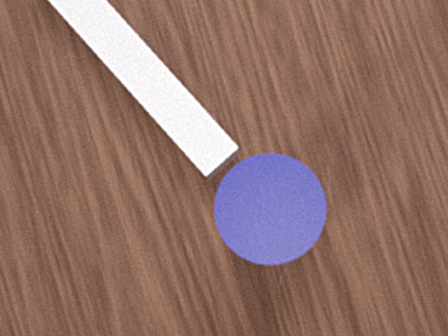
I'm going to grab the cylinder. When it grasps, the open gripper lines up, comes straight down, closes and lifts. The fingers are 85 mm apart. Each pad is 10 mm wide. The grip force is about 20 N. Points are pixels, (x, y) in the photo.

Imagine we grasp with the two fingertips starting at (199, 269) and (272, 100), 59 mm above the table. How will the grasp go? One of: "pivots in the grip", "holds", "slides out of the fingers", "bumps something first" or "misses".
slides out of the fingers
